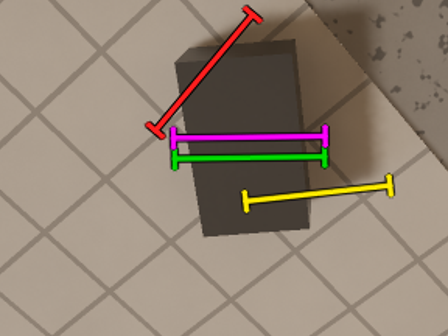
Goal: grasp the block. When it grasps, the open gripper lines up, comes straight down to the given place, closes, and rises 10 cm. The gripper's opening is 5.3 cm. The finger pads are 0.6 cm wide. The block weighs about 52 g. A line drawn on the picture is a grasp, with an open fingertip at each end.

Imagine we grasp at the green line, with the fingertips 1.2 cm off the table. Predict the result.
It's held firmly, and lifts cleanly.
